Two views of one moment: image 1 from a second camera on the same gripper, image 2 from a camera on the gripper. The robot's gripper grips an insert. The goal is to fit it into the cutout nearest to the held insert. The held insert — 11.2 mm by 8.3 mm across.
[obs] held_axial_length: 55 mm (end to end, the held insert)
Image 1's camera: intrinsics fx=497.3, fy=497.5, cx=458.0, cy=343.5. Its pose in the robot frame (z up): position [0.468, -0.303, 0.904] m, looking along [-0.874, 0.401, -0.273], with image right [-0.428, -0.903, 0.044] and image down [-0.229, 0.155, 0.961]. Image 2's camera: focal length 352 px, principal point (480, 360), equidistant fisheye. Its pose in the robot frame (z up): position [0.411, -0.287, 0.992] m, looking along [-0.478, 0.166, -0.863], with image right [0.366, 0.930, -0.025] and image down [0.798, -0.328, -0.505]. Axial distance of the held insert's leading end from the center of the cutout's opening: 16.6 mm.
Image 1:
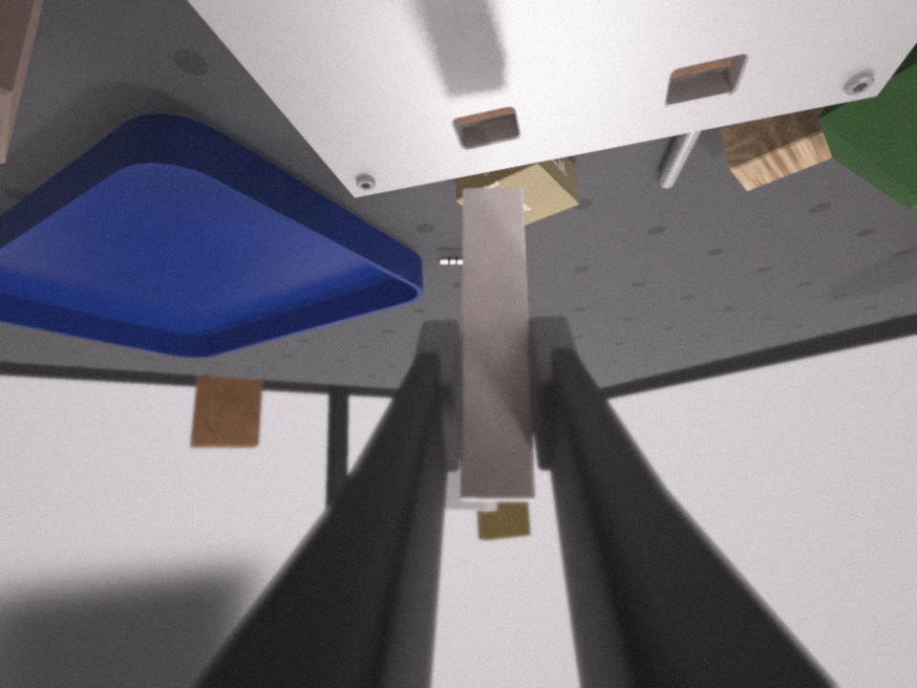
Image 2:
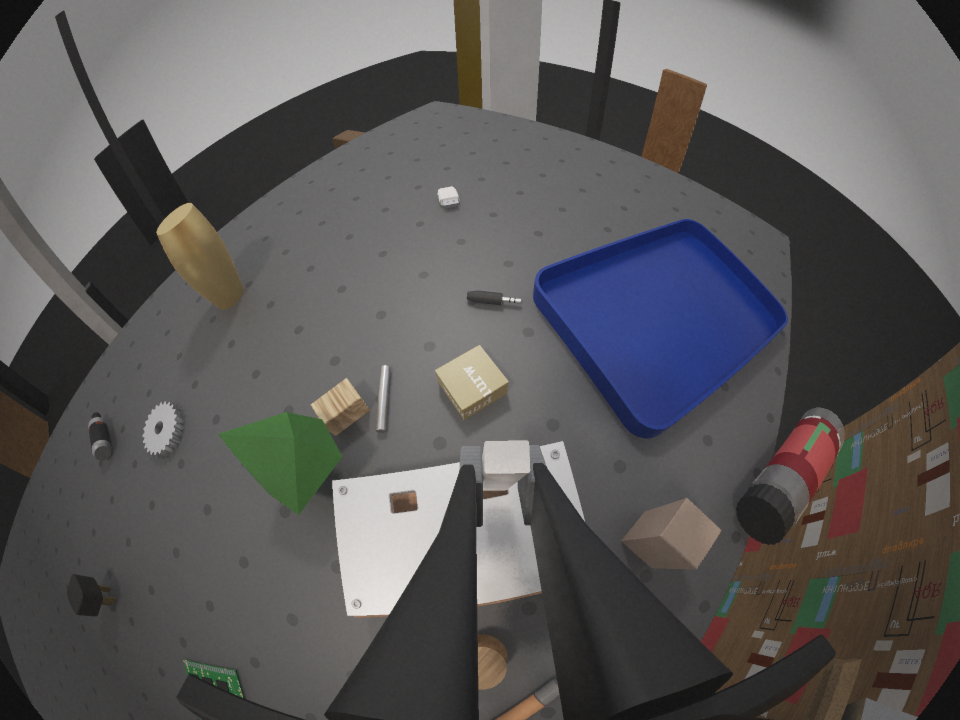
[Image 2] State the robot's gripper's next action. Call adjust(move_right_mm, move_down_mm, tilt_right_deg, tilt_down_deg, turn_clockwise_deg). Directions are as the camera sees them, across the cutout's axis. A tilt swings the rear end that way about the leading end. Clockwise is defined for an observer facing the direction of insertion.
adjust(0.2, -0.1, -3, -5, -10)
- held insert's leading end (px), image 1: (492, 201)
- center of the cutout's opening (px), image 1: (486, 129)
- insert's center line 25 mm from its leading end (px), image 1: (494, 319)
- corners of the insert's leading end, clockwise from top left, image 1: (462, 188), (523, 186), (521, 212), (465, 214)
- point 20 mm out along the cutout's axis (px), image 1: (493, 217)
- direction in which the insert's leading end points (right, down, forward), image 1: [0.01, -0.94, 0.35]
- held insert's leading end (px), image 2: (493, 480)
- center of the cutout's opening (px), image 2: (493, 486)
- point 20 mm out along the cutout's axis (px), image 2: (494, 478)
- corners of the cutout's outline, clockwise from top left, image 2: (477, 479), (504, 474), (509, 494), (481, 499)
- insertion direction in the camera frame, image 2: [0.02, 0.51, 0.86]
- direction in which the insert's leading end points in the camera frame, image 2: [-0.02, 0.43, 0.90]
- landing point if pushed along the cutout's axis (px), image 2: (493, 487)
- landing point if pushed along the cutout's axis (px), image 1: (487, 128)
